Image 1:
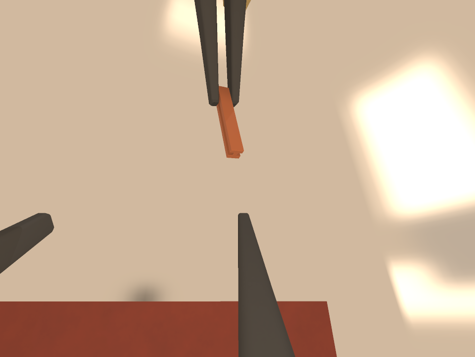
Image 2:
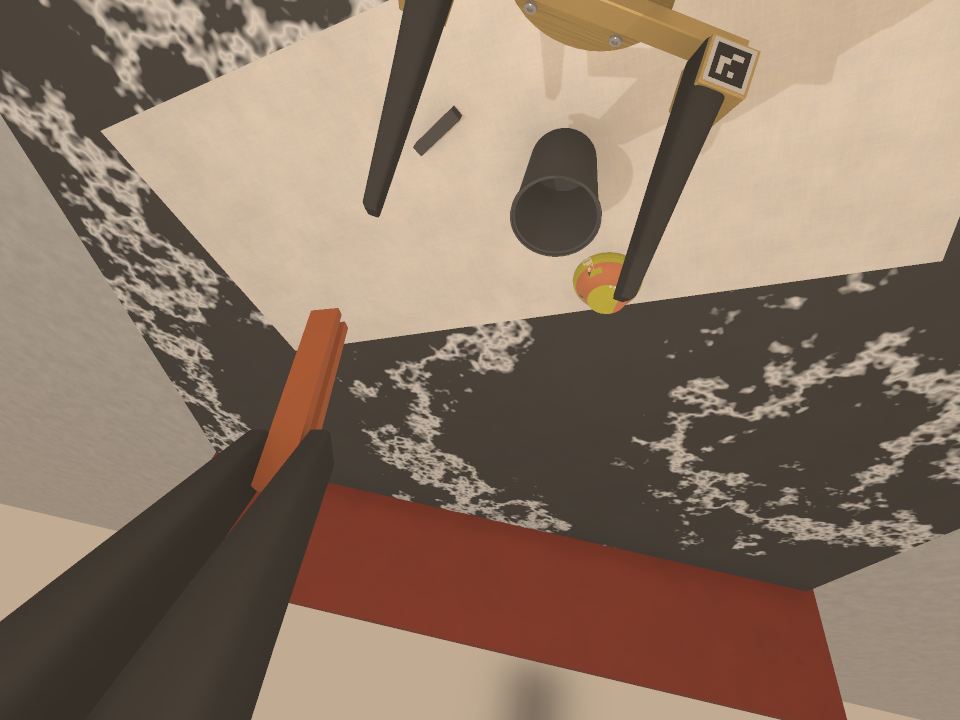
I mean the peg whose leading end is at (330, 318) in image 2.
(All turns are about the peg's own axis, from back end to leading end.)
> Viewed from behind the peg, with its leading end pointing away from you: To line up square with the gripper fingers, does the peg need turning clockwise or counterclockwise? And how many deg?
clockwise, 7°
